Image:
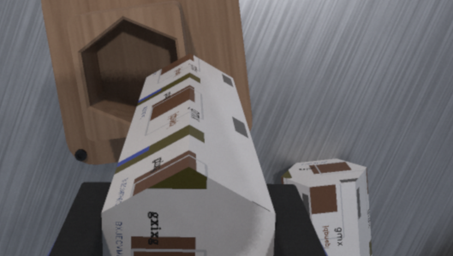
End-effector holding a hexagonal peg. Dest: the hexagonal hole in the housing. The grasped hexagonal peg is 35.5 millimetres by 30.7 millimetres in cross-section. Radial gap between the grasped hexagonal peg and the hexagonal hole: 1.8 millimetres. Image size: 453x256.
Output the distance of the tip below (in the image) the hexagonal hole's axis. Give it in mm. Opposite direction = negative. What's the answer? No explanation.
9.6

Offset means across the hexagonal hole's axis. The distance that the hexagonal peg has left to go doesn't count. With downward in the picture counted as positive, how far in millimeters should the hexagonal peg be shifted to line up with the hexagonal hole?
-9.6 mm
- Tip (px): (189, 101)
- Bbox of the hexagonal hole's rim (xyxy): [81, 21, 181, 124]

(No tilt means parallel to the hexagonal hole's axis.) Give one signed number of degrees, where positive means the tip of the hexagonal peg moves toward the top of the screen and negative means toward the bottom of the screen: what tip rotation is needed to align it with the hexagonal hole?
-3.3

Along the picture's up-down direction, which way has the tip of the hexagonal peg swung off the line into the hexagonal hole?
Upward
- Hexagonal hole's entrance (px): (131, 74)
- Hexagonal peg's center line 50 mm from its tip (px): (189, 148)

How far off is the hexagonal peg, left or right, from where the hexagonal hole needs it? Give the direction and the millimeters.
20.9 mm right

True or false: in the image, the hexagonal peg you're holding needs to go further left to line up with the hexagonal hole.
True
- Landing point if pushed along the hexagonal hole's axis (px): (189, 100)

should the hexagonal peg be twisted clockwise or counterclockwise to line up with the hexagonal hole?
counterclockwise

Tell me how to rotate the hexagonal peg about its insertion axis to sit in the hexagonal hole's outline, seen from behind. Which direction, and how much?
Counterclockwise, 8.2 degrees
